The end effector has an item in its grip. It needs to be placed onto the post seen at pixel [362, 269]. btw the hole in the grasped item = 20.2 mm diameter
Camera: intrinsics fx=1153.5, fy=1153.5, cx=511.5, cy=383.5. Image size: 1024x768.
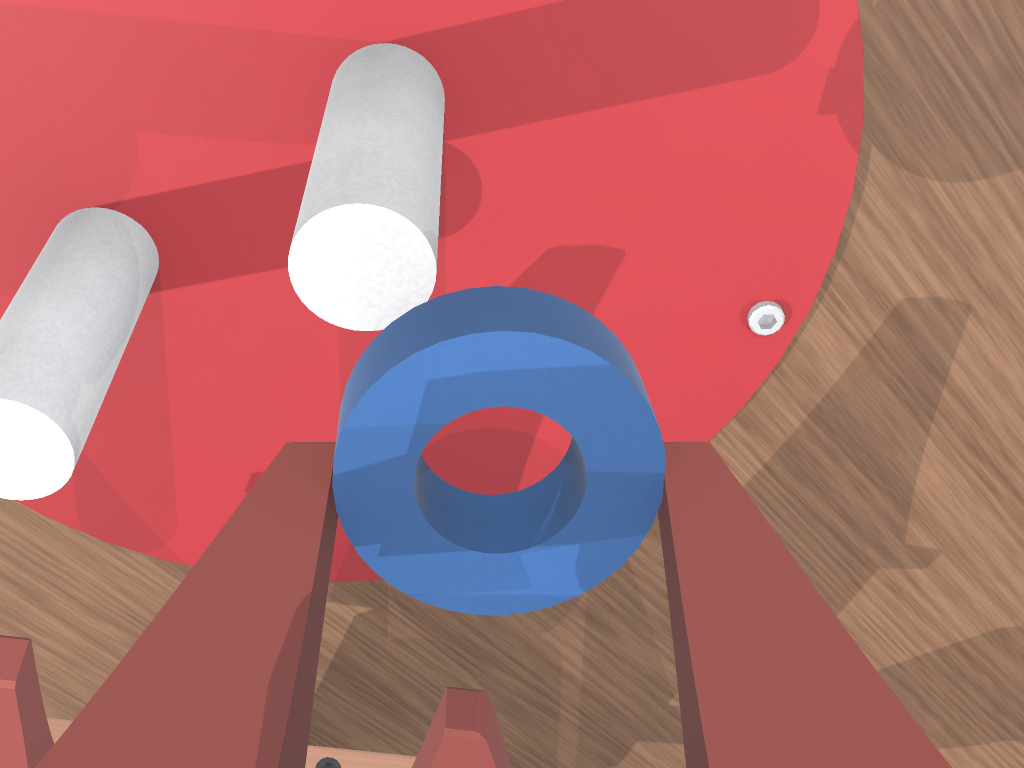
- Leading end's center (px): (494, 427)
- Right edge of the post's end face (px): (436, 274)
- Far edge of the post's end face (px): (361, 330)
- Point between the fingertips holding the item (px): (498, 459)
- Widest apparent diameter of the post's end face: 149 px
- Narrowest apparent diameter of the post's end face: 126 px
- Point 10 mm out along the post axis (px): (356, 312)
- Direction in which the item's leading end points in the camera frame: [-0.07, -0.46, 0.89]
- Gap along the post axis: 13.9 mm
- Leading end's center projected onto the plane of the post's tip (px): (492, 364)
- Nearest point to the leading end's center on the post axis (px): (353, 329)
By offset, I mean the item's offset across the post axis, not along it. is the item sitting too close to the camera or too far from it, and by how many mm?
too far from the camera, 13.7 mm
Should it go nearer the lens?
Yes
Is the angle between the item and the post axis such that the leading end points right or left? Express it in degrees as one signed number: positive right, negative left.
-1.6
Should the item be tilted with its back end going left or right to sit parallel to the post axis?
Left
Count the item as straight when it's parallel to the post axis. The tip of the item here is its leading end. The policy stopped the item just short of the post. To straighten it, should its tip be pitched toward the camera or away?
Its tip should be pitched toward the camera.
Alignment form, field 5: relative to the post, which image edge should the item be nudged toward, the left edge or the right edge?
Left edge
